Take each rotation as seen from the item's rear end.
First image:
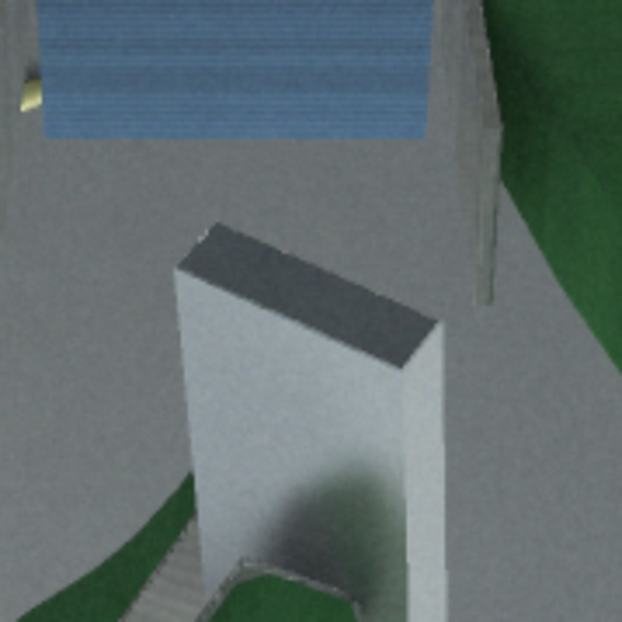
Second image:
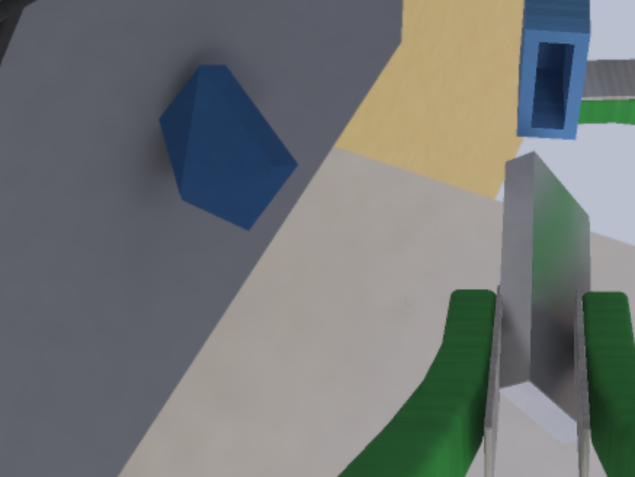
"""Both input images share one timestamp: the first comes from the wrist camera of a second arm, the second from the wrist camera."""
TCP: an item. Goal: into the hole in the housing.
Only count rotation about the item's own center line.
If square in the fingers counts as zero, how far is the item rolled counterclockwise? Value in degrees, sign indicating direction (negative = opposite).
30
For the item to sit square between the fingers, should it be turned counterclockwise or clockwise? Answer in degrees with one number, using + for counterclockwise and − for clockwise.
-30
